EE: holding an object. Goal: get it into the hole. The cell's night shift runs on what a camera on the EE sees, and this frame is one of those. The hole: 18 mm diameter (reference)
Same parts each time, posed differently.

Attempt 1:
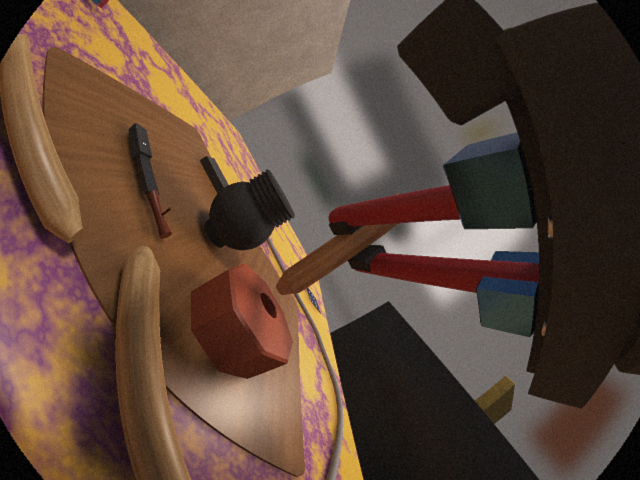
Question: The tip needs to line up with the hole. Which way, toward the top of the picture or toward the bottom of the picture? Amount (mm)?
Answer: 5 mm down
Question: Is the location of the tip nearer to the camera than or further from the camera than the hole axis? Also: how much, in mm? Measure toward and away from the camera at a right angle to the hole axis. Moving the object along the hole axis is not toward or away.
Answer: 3 mm further

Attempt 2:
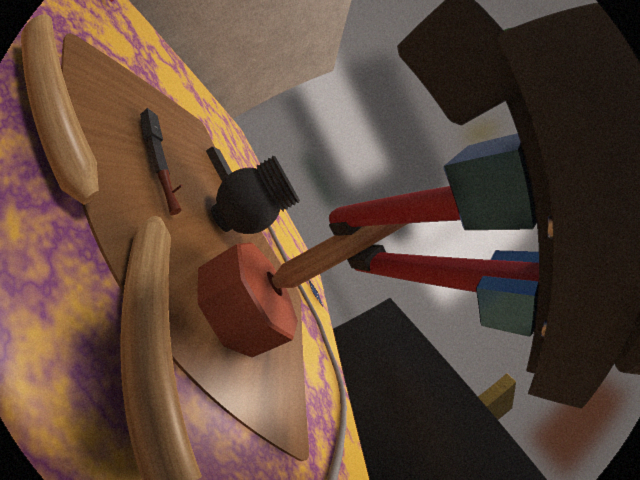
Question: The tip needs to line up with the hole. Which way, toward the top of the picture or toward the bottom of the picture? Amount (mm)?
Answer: 0 mm

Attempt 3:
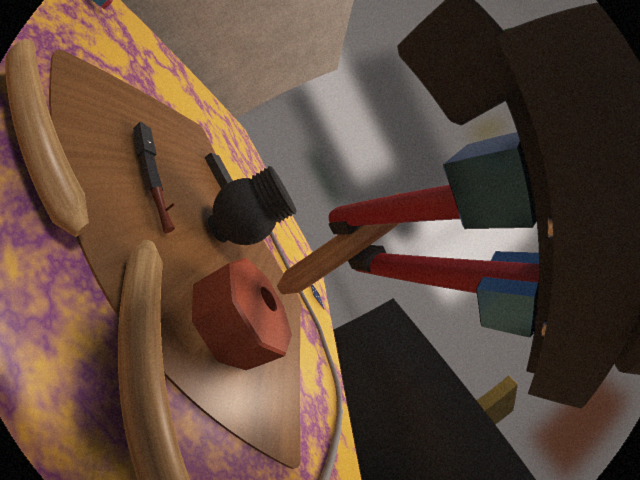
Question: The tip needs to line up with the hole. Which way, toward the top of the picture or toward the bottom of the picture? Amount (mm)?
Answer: 2 mm down
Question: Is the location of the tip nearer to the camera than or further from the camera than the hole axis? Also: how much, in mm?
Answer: 4 mm further

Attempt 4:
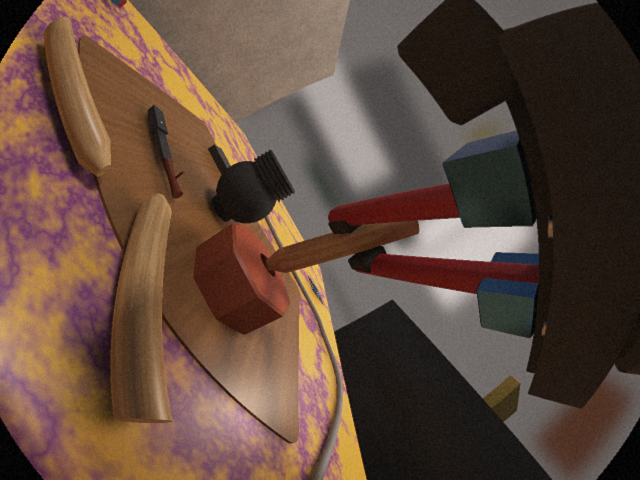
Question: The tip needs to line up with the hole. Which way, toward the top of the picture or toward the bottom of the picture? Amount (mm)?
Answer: 0 mm
